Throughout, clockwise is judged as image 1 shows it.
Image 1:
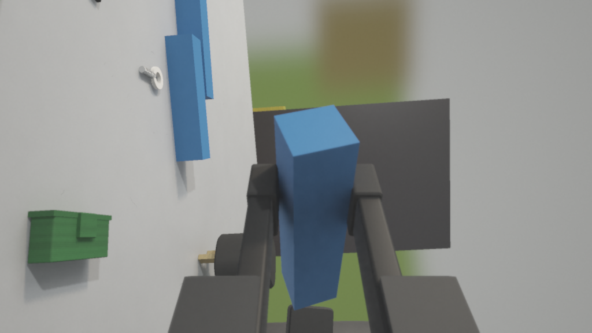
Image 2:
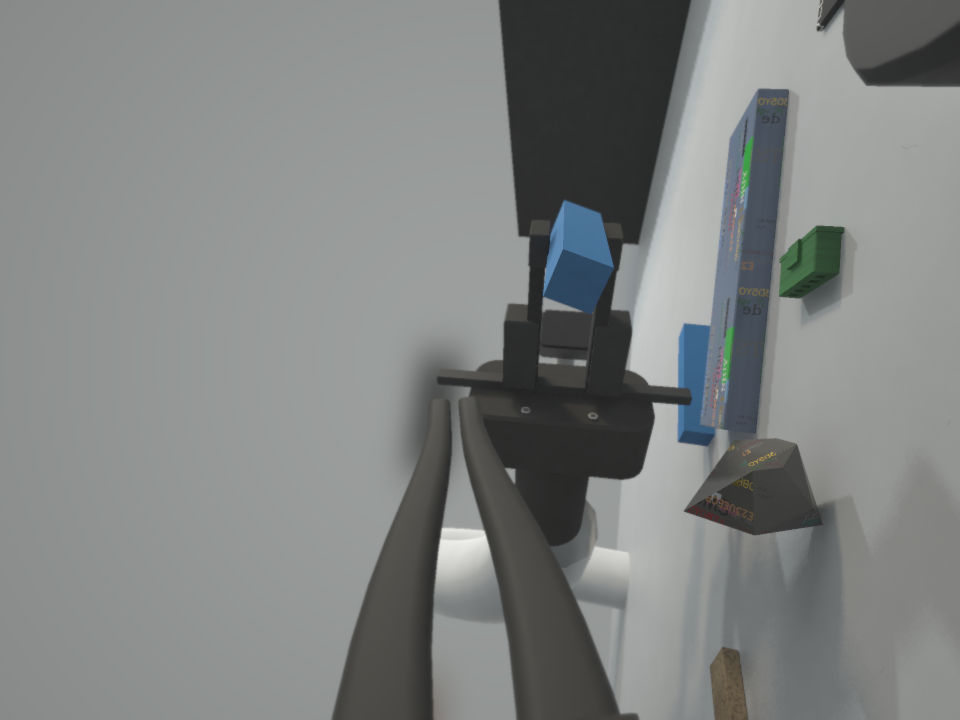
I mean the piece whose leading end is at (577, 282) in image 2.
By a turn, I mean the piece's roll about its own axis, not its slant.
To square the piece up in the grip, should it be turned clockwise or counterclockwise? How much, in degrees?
clockwise, 18 degrees

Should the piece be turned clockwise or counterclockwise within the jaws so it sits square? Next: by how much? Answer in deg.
clockwise, 18 degrees
